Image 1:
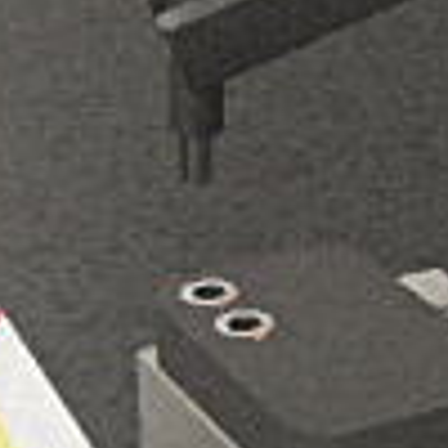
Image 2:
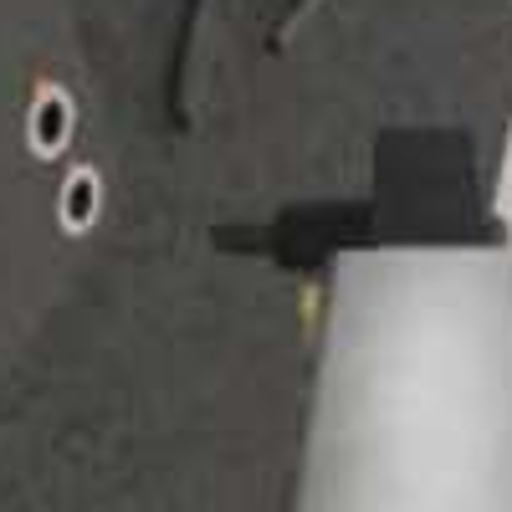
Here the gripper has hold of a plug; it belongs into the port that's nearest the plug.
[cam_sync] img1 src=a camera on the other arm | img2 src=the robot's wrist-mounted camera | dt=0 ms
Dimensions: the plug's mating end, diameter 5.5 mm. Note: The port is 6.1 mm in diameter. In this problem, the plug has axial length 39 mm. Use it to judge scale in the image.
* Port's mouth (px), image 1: x=208, y=292
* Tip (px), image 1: x=196, y=181
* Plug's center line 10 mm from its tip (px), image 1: x=195, y=131
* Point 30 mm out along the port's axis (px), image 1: x=203, y=133
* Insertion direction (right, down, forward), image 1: [0.00, 0.92, 0.40]
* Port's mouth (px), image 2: x=80, y=200
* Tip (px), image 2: x=217, y=233
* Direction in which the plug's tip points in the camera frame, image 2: [-0.93, 0.02, 0.37]
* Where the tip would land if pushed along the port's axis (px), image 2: x=87, y=205
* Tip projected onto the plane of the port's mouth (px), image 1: x=200, y=289
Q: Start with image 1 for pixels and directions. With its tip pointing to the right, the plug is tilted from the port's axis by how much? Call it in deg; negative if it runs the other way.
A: -1.2
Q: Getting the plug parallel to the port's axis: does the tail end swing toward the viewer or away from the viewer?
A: Away
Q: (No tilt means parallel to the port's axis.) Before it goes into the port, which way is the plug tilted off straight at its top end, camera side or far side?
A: Camera side
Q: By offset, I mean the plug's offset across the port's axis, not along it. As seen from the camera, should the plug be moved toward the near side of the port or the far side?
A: near
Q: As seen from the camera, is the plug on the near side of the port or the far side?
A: far
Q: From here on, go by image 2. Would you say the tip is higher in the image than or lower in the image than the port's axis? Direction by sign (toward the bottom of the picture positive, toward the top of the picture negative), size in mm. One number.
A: 0.4
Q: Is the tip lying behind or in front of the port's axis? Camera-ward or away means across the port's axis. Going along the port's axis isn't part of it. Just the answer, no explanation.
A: Behind
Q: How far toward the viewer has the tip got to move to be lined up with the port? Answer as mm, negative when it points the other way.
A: 1.9
